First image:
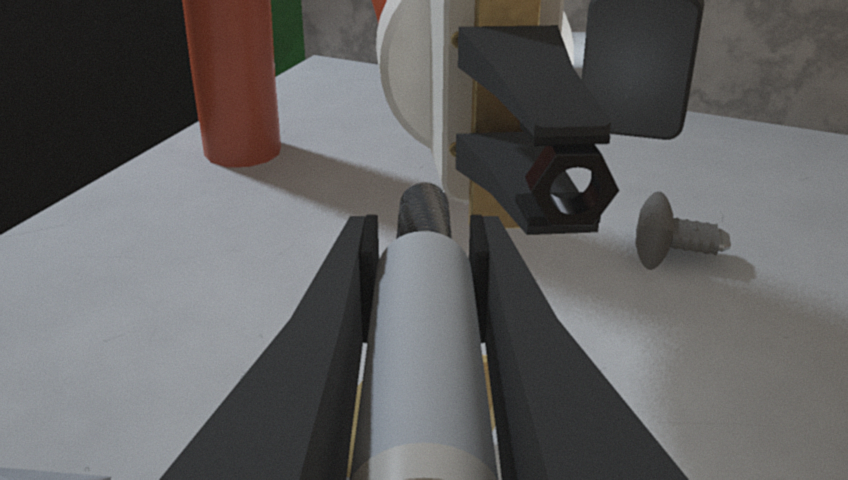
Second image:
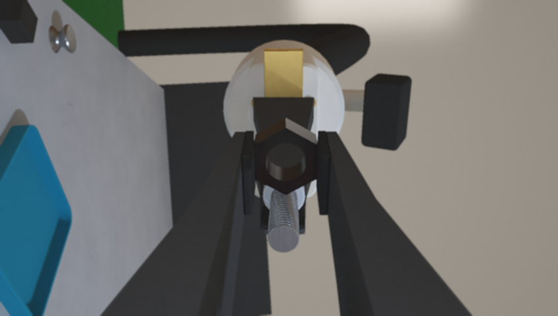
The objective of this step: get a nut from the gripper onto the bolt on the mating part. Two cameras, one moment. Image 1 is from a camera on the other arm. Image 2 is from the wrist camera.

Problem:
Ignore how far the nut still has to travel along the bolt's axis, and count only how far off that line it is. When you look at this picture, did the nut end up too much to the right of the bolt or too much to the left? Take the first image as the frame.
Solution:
right

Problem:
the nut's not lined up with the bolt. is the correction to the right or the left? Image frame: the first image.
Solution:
to the left

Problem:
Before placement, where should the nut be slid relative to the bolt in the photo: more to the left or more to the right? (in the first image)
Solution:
It should be slid more to the left.
